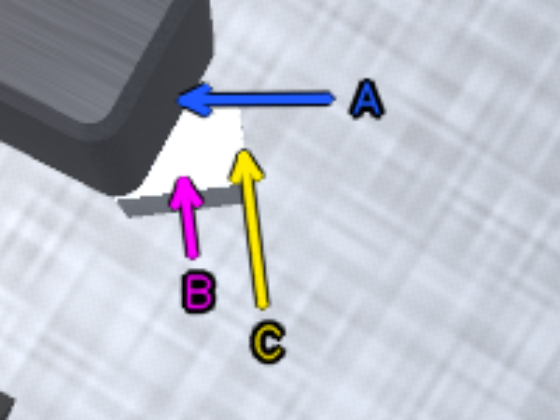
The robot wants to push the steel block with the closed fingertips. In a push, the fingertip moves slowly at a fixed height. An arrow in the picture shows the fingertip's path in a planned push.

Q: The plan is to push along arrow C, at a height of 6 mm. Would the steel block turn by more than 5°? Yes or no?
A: Yes
